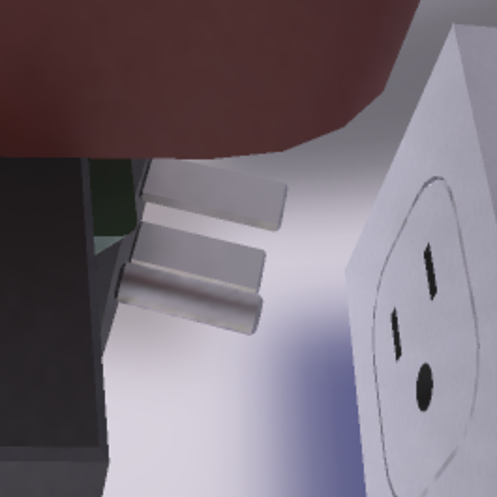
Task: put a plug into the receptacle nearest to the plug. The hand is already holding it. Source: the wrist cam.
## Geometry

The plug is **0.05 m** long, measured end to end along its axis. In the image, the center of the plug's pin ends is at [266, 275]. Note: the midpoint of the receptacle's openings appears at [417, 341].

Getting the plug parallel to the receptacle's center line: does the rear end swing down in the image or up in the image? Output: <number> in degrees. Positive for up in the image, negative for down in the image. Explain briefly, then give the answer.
Tip at [266, 275]
10 mm back along its center line: [181, 254]
If it were straight, that would be at [179, 266]
The difference has a component of 11.5 px up in the image
At about 8.55 px/mm, that's 11.5 / 8.55 = 1.3 mm
Its rear end leans asin(1.3 / 10) = 7° that way, so its tip points down in the image
So: -7

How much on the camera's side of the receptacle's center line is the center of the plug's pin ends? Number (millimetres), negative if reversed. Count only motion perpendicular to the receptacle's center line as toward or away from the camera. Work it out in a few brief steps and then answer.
Tip at [266, 275], receptacle at [417, 341]
Gap along the axis ≈ 17.0 mm
Pushed straight in, it lands at [416, 292]
Its miss has a component of 5.2 px away from the camera
Scale that way ≈ 2.88 px/mm
Offset = 5.2 / 2.88 = 1.8 mm
So: -1.8

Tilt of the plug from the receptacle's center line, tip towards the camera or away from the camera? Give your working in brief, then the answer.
Tip at [266, 275]
10 mm back along its center line: [181, 254]
If it were straight, that would be at [179, 266]
The difference has a component of 0.9 px away from the camera
At about 0.88 px/mm, that's 0.9 / 0.88 = 1.0 mm
Its rear end leans asin(1.0 / 10) = 6° that way, so its tip points towards the camera
So: towards
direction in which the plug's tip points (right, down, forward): [0.95, 0.23, -0.20]
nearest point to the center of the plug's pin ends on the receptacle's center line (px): [264, 324]
